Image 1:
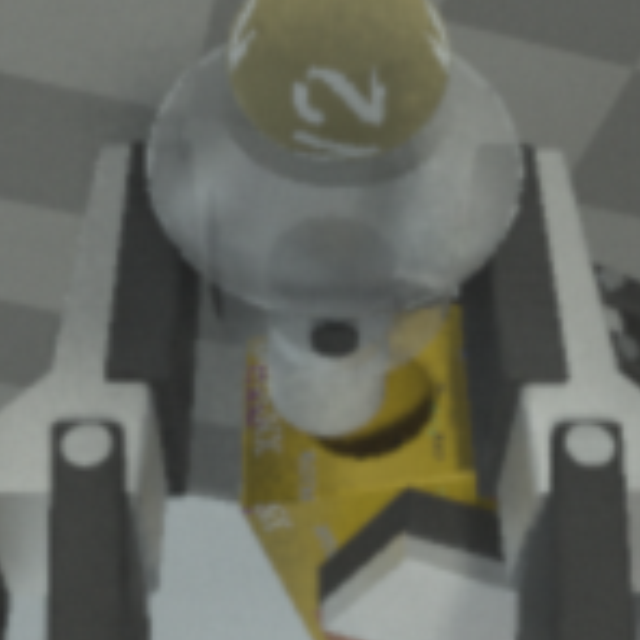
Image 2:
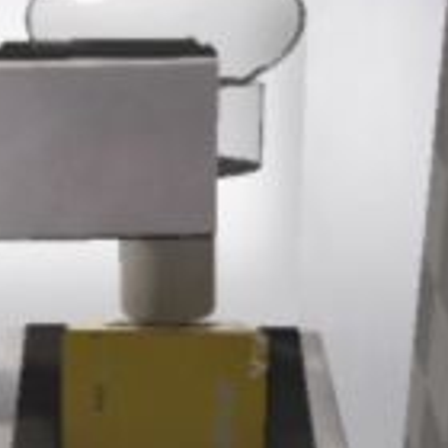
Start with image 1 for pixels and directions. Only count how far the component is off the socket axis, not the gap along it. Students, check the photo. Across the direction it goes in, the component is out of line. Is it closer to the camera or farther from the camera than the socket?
Farther
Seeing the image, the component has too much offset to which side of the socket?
The left
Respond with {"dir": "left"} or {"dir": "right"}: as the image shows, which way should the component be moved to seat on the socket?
{"dir": "right"}
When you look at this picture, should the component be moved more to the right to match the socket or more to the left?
right
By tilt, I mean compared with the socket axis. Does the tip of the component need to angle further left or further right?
Further right
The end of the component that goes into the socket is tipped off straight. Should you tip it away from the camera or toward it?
toward
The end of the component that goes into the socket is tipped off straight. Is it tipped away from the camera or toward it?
away
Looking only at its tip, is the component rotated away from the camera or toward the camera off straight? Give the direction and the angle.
Away from the camera, 6°
